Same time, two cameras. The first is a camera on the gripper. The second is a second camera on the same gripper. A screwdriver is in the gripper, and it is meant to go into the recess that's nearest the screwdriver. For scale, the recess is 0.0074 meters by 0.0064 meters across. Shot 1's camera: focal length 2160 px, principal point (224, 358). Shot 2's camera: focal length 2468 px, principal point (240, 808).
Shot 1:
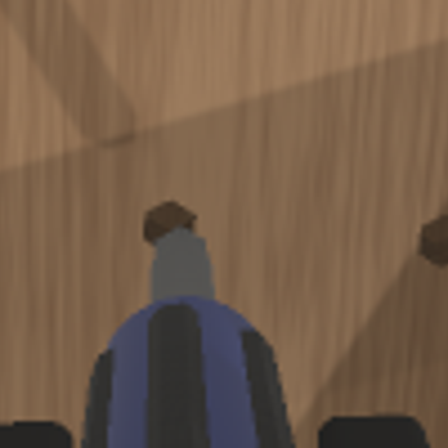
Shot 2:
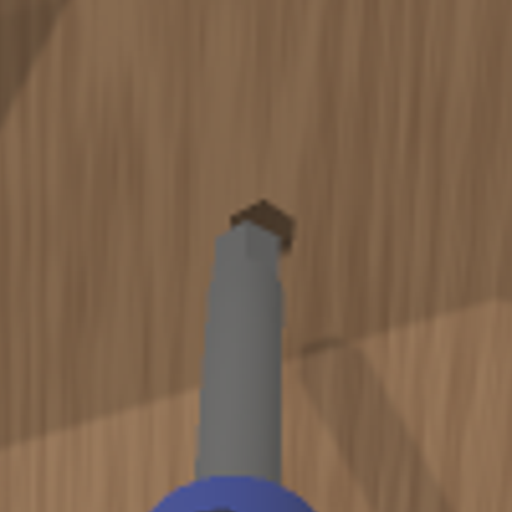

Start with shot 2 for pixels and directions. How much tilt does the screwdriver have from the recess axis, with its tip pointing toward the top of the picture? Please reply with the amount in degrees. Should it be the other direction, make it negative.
11
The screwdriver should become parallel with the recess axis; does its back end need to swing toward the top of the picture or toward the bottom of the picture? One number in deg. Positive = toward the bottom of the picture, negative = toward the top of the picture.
-11
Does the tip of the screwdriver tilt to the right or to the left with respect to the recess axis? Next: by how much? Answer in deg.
Right, 1°
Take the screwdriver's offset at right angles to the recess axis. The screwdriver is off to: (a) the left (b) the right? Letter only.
a
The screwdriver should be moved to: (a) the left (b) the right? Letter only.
b
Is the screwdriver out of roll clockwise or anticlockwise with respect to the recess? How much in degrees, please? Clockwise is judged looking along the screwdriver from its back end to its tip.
Anticlockwise, 4°
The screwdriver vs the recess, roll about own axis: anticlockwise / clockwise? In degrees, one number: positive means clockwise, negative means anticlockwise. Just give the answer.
-4
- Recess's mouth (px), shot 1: (169, 227)
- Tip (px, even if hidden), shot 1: (180, 254)
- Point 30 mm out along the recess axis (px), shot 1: (164, 323)
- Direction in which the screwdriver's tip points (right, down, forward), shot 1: [-0.03, -0.24, 0.97]
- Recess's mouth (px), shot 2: (261, 236)
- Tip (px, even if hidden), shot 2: (247, 253)
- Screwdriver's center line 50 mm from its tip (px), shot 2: (236, 493)
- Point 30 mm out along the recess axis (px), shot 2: (265, 303)
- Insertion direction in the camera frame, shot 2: [0.00, -0.41, 0.91]
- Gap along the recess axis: 9 mm
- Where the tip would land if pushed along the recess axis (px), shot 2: (247, 235)
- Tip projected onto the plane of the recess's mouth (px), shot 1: (181, 228)
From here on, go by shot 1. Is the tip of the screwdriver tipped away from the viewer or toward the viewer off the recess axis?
Away
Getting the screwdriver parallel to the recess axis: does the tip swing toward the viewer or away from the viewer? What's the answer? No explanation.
Toward
